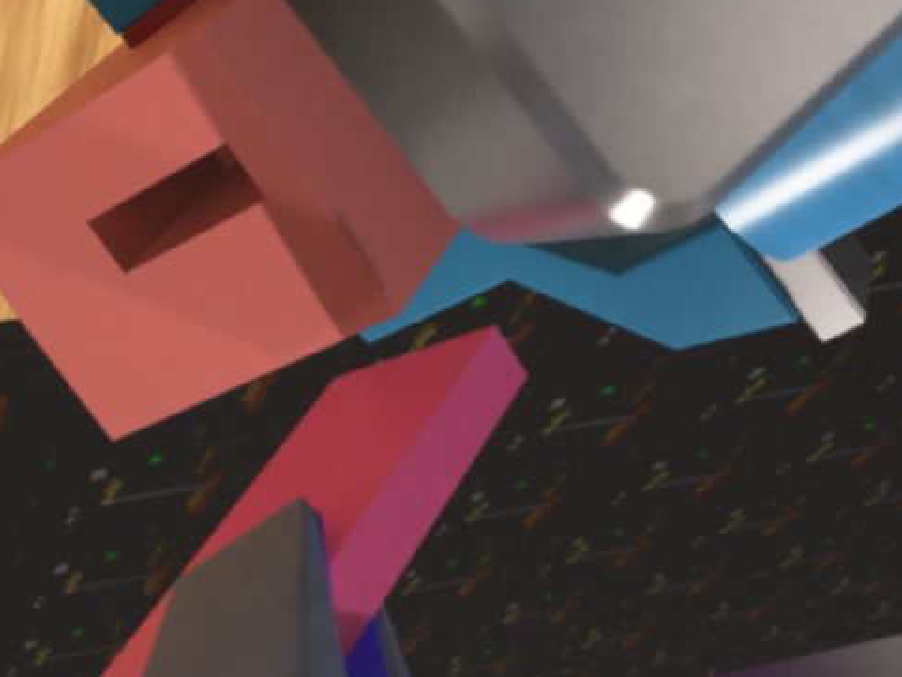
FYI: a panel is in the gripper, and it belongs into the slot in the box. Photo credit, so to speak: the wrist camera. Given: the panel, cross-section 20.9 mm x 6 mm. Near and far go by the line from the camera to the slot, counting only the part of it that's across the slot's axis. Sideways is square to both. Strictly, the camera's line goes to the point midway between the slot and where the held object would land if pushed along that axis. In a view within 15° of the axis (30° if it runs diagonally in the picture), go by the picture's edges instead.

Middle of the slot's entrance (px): (173, 211)
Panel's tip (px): (428, 375)
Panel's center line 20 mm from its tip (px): (340, 499)
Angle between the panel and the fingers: 36°
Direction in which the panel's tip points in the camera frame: [0.47, -0.51, 0.72]
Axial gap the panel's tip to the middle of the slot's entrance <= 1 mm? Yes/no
No
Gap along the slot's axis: 5 mm
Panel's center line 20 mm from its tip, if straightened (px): (350, 497)
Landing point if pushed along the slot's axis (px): (444, 350)
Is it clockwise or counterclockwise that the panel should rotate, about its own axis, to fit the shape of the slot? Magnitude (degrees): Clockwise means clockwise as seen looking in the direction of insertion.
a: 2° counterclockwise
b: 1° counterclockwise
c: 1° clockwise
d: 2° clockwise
a
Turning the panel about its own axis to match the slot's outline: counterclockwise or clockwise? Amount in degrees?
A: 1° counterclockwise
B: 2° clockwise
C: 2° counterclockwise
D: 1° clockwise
C
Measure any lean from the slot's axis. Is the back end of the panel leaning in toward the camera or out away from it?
away
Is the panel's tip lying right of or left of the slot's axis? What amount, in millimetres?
Right, 31 mm
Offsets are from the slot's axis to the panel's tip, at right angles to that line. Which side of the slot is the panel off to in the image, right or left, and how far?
Right, 31 mm
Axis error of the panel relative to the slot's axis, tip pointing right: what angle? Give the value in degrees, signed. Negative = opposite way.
2
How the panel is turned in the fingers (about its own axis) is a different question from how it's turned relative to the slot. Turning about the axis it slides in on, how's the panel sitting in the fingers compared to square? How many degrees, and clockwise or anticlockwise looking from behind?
2 degrees clockwise
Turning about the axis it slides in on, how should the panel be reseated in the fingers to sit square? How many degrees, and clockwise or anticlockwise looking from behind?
2 degrees anticlockwise
